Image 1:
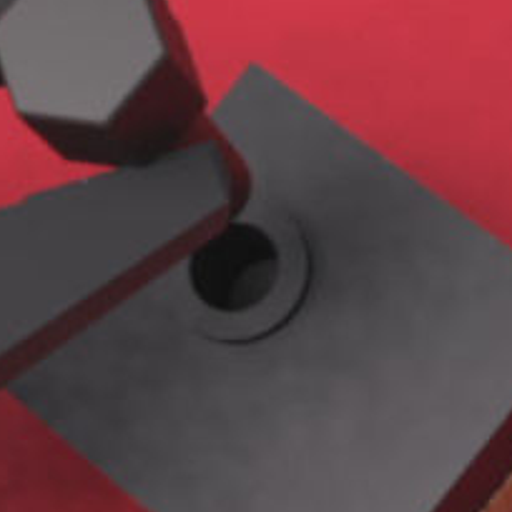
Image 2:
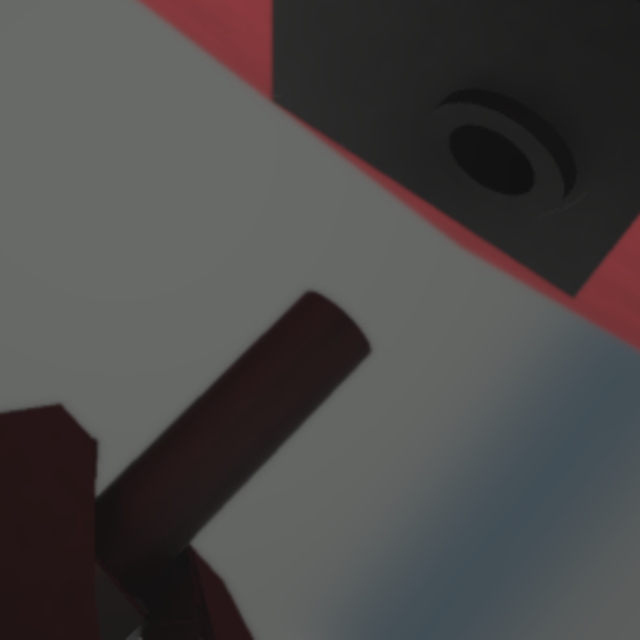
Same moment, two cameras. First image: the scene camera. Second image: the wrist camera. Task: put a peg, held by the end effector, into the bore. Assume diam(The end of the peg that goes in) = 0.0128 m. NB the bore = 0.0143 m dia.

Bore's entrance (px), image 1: [233, 266]
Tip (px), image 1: [206, 186]
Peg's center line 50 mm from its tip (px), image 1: [116, 86]
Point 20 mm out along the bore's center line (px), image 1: [198, 236]
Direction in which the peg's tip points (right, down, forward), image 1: [0.25, 0.23, 0.94]
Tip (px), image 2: [337, 322]
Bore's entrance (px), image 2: [490, 160]
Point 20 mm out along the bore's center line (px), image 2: [412, 246]
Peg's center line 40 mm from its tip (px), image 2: [141, 520]
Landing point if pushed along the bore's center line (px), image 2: [471, 174]
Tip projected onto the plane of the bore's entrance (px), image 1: [267, 243]
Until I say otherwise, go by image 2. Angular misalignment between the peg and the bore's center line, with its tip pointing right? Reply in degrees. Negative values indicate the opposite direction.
2
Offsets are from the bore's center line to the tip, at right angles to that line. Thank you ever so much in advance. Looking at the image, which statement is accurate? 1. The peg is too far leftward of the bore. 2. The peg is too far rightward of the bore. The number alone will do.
1
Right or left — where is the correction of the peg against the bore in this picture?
Right
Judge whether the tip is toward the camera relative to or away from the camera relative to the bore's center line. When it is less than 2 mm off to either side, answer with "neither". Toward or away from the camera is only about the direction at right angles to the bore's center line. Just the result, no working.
Away
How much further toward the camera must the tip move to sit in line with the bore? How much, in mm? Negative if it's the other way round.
6.2
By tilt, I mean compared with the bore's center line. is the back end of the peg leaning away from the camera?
yes
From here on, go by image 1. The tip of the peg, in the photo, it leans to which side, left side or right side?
left
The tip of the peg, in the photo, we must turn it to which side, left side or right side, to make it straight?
right
